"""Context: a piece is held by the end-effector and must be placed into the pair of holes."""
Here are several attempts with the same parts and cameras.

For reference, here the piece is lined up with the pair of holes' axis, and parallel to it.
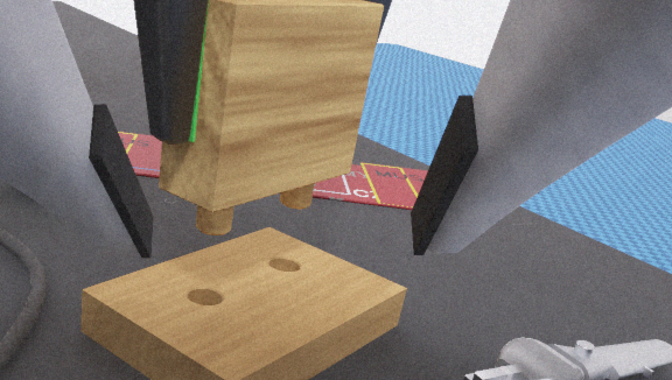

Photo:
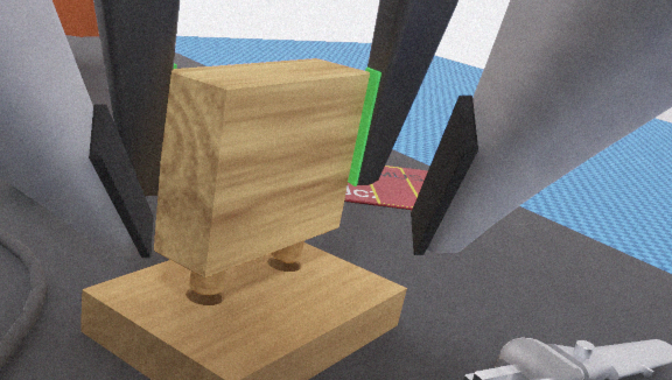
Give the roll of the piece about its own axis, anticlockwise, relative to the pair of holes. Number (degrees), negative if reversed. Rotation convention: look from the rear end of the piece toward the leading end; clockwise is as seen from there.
0
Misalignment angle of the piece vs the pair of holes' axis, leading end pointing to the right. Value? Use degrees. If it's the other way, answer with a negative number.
0
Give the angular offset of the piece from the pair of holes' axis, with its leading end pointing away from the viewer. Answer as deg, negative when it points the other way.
0
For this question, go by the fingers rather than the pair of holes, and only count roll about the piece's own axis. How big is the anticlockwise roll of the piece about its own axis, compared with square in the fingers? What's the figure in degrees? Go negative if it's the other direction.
22
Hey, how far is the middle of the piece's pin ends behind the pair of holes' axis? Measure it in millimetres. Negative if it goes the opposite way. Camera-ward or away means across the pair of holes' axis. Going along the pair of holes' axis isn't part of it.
0.0
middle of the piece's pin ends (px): [248, 271]
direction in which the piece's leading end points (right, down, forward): [-0.12, 0.89, 0.45]

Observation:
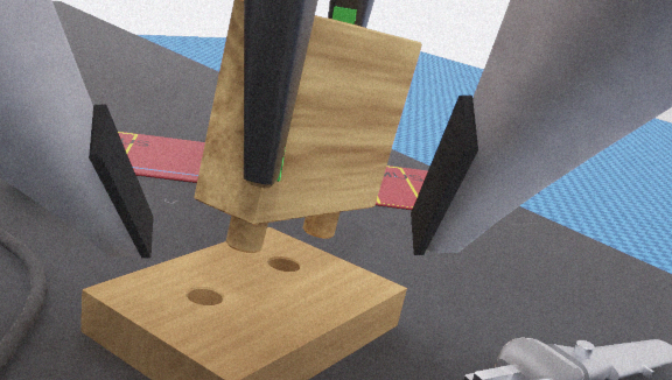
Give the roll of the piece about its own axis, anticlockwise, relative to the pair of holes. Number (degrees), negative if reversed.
1
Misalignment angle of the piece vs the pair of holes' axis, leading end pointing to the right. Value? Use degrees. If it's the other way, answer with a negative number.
-5
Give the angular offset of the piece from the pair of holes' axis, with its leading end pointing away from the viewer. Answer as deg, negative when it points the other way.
-6
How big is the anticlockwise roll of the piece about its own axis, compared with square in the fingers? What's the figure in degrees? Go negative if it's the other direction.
-22
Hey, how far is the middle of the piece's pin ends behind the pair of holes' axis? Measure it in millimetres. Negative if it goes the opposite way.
-4.7
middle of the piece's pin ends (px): [283, 239]
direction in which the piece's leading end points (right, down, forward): [-0.21, 0.91, 0.35]

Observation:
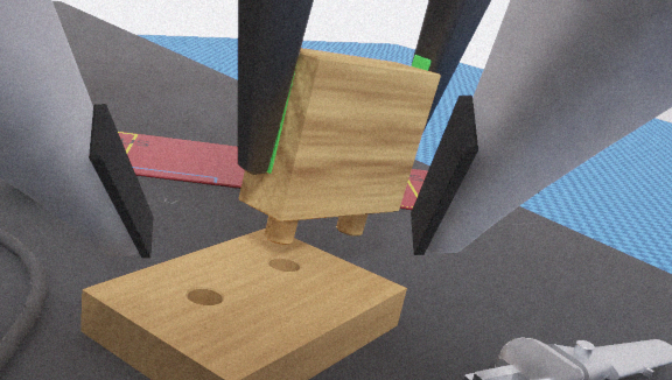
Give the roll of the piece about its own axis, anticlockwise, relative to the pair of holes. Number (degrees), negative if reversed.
-8
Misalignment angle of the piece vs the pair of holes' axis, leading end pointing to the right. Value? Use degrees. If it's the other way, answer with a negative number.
-4
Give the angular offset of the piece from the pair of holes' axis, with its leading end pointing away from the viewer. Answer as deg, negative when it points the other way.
-4
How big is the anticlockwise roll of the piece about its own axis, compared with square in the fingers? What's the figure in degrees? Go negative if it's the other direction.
0
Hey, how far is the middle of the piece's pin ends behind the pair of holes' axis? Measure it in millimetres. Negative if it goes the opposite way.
29.5
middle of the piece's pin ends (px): [315, 235]
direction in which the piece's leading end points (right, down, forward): [-0.20, 0.90, 0.38]
